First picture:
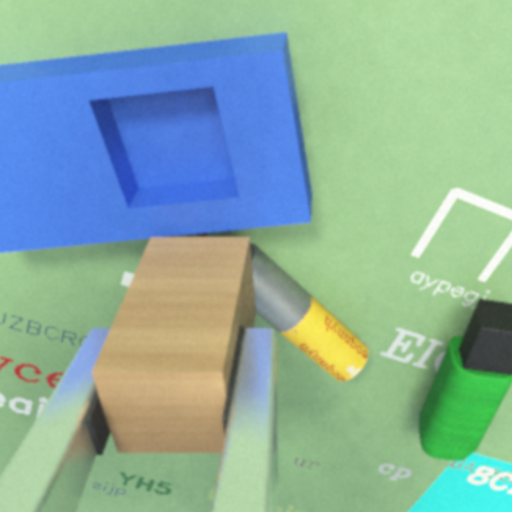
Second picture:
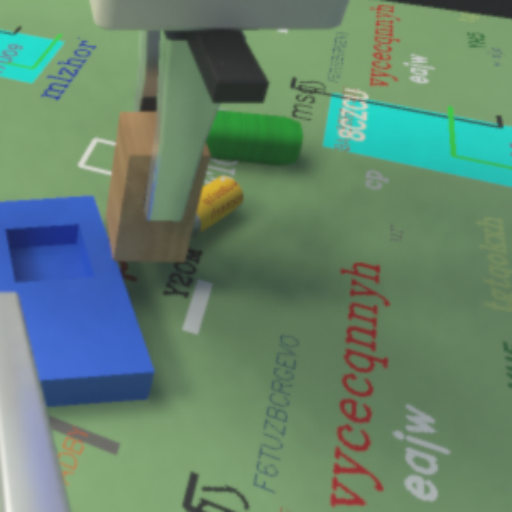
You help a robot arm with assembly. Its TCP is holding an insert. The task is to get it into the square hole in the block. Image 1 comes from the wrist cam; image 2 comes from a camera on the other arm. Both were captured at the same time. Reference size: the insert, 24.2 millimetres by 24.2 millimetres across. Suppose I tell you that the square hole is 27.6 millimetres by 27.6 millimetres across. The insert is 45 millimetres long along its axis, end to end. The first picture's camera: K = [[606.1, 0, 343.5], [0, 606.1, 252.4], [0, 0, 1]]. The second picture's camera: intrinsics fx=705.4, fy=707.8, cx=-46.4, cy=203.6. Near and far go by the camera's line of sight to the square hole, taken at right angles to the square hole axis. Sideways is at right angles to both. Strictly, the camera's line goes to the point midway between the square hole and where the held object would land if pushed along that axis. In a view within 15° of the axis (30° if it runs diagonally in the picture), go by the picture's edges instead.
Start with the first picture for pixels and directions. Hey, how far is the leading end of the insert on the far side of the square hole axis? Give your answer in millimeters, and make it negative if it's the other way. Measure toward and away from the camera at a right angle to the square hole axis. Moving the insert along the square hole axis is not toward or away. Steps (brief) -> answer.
The first picture: tip at (206, 276), square hole at (168, 151)
The second picture: tip at (143, 237), square hole at (48, 252)
Let g be the gap along the axis, d the offset away from the first picture's camera, and s the offset to the right in the first picture
s ≈ 18.5 mm
In the first picture it looks 24.3 mm out along the axis: 0.49 g + 0.86 d - 0.11 s = 24.3
In the second picture it looks 7.8 mm out along the axis: 0.73 g - 0.22 d + 0.65 s = 7.8
Solving: g = 2.9 mm, d = 28.9 mm
Answer: 28.9
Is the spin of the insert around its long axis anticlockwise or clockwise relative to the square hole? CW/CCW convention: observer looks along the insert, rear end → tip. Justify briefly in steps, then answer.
Across its tip, its midline runs from (158, 276) to (253, 276)
Matched to the square hole, that would run from (160, 280) to (252, 271)
So it's rolled about 7° clockwise
Answer: clockwise
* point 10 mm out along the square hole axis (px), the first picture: (157, 171)
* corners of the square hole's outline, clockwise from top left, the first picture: (88, 100), (213, 86), (239, 197), (128, 208)
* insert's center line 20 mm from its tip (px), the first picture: (191, 328)
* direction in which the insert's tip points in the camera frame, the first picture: [-0.01, -0.58, 0.82]
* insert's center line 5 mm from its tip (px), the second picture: (145, 227)
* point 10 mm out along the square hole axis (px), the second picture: (49, 231)
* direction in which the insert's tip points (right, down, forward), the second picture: [0.03, 0.77, 0.64]
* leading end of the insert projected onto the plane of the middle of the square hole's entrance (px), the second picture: (142, 243)
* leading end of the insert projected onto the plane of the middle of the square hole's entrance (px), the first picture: (207, 269)
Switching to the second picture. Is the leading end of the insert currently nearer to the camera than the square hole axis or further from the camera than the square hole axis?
further
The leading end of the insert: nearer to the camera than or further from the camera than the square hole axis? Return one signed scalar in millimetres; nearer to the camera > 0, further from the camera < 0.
-11.3
